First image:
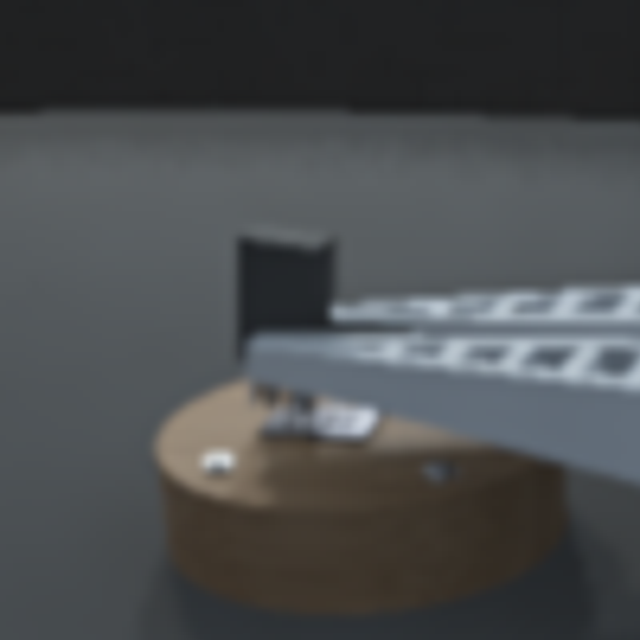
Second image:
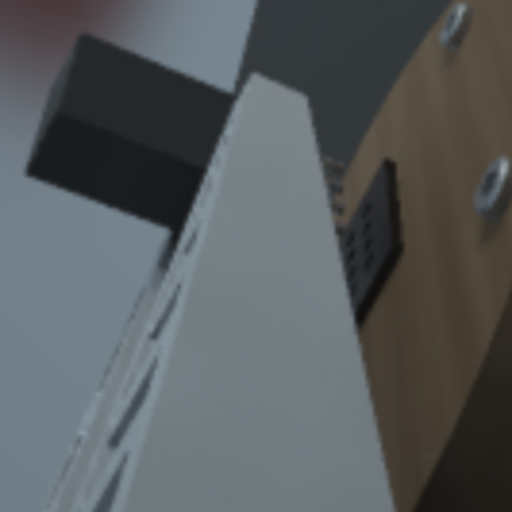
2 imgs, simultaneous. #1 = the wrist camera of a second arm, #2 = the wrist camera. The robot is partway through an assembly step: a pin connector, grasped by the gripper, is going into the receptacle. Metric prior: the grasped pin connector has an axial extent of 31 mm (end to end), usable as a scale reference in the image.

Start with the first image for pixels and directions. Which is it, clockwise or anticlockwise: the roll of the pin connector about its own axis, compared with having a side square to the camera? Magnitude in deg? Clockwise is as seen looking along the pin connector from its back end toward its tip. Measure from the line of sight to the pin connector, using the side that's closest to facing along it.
Unclear from this view: probably between 58.0 degrees clockwise and 14.0 degrees clockwise. A closer look or another angle would help.

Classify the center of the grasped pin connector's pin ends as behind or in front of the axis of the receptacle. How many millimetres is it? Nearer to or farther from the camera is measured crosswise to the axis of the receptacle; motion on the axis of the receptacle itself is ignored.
Behind, 1.8 mm

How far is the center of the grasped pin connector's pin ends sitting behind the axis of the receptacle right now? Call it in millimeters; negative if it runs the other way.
1.8

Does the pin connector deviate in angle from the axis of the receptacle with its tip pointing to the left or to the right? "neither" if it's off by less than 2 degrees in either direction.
Left

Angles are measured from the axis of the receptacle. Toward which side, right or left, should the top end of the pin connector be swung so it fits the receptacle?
left

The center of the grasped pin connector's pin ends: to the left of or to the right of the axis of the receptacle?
Left

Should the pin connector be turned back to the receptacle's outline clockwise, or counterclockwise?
counterclockwise

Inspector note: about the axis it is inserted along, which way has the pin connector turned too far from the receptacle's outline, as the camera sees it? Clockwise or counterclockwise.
clockwise
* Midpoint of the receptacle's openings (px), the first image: (320, 420)
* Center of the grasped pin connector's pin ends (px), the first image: (283, 406)
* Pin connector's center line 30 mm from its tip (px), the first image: (287, 243)
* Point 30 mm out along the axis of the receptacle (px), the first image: (309, 257)
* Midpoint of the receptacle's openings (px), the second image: (359, 249)
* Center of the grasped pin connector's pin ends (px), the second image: (334, 211)
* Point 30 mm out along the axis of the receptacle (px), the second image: (82, 129)
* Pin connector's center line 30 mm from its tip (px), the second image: (65, 104)
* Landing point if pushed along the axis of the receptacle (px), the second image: (357, 221)
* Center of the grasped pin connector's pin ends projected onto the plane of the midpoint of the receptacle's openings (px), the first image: (284, 419)
